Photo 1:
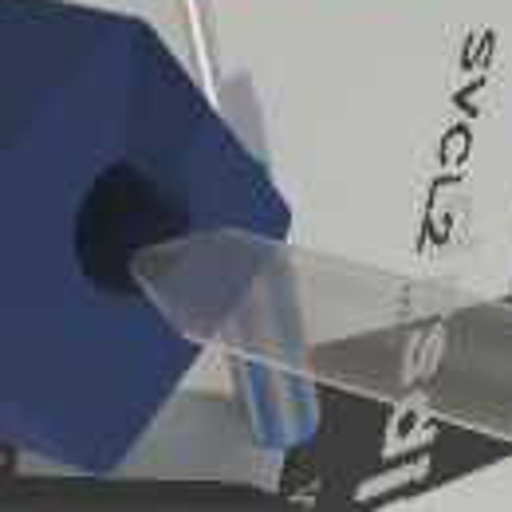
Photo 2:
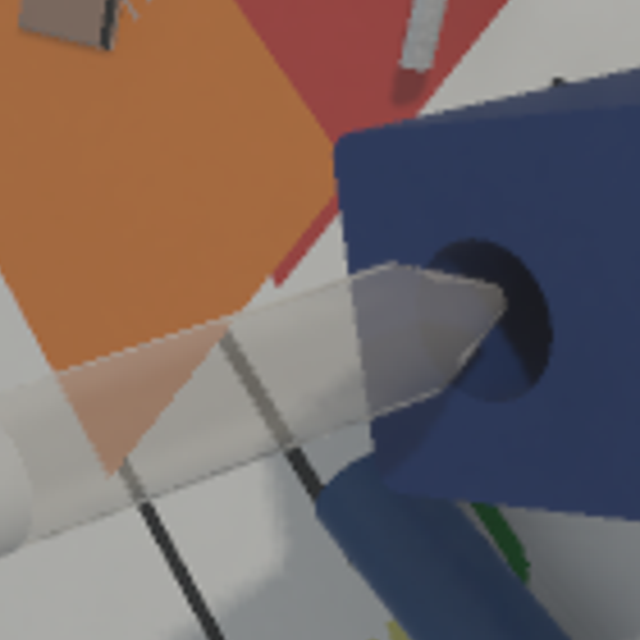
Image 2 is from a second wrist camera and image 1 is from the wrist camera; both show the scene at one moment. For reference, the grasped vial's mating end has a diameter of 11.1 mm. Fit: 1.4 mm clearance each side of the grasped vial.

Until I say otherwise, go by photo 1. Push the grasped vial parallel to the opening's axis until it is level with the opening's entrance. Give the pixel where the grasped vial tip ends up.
(130, 260)
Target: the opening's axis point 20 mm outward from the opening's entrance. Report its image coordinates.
(295, 269)
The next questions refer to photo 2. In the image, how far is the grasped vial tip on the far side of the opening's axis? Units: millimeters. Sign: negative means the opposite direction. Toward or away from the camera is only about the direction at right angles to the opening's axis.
-3
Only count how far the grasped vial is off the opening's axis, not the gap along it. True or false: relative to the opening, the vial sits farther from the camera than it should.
False
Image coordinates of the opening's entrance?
(482, 321)
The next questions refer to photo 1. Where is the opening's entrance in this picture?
(135, 226)
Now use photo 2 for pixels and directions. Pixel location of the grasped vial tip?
(491, 300)
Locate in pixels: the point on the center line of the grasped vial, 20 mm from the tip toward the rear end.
(310, 363)
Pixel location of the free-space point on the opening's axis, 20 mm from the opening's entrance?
(296, 372)
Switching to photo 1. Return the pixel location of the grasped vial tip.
(141, 263)
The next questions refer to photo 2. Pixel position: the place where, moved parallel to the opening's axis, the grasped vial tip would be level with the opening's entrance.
(504, 296)
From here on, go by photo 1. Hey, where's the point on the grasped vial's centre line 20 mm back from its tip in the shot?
(292, 308)
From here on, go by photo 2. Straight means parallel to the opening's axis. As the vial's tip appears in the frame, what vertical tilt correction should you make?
Tip tilted down
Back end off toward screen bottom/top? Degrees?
Toward screen bottom, 3°
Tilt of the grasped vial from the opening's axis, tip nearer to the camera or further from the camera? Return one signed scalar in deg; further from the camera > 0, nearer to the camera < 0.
+1
